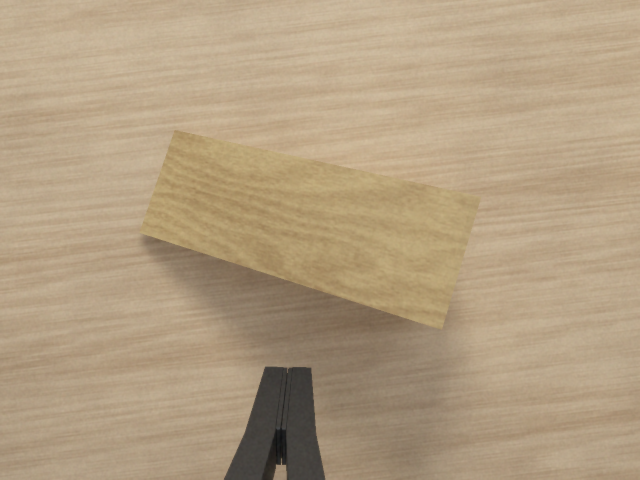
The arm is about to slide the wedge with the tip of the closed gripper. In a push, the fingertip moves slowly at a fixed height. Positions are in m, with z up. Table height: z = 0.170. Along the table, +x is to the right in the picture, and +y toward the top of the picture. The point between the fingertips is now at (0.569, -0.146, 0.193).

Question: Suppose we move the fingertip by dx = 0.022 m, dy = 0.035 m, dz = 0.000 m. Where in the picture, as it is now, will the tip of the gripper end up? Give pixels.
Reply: (362, 263)

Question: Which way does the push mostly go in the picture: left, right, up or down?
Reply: up

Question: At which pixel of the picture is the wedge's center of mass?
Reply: (335, 233)

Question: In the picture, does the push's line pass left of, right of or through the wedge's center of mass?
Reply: Right of it

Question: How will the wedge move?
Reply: It slides, and turns counterclockwise by about 15° (seen from above).

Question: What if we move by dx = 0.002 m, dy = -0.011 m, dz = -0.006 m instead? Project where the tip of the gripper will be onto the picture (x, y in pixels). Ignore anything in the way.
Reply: (294, 418)
